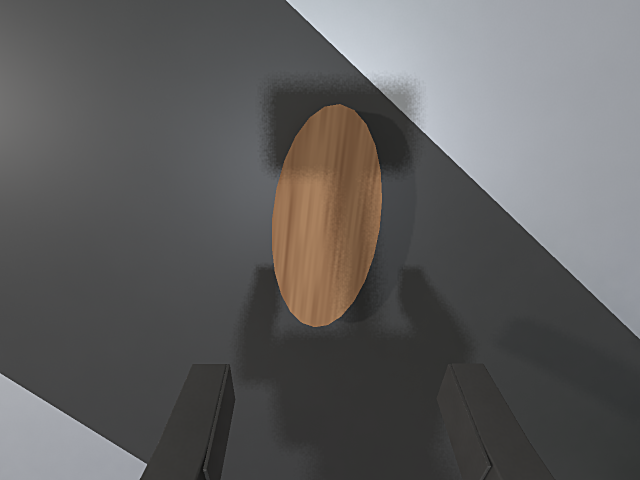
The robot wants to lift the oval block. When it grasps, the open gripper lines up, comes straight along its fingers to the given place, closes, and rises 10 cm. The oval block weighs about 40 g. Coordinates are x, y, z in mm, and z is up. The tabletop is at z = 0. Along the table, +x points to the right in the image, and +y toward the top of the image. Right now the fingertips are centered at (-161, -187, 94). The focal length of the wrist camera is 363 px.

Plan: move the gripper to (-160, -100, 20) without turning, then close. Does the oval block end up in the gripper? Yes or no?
No

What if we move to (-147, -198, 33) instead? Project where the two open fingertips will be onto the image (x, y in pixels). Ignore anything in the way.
(290, 321) and (421, 321)
